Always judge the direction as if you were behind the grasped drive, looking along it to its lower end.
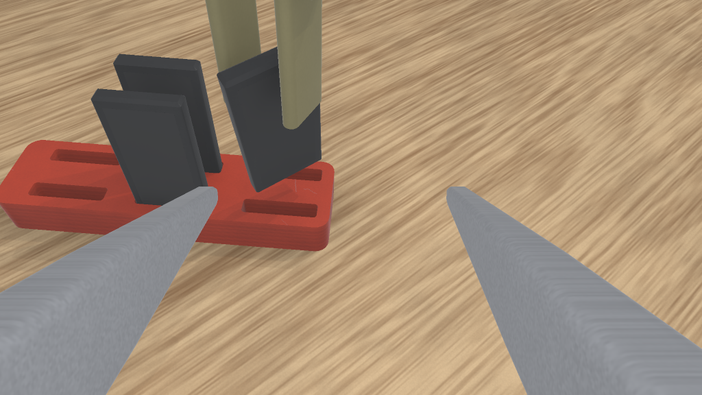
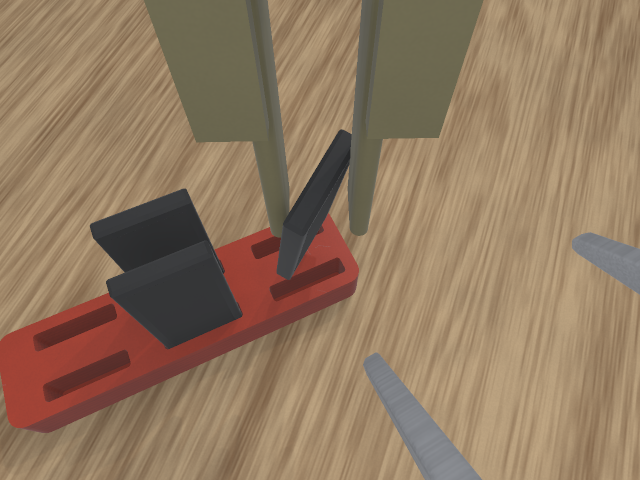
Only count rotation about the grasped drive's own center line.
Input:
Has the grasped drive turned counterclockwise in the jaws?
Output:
No
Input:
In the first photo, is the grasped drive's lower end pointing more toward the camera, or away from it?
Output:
Away
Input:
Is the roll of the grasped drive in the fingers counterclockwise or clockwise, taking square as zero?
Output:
Clockwise
